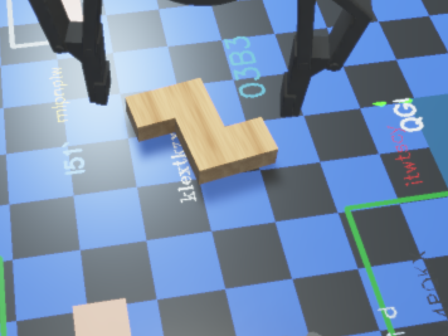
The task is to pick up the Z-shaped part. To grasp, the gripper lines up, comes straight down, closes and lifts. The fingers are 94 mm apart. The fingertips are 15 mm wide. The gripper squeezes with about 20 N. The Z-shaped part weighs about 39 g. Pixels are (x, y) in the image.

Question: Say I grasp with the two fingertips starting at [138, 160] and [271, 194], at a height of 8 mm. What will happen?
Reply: It slips out as the fingers close.
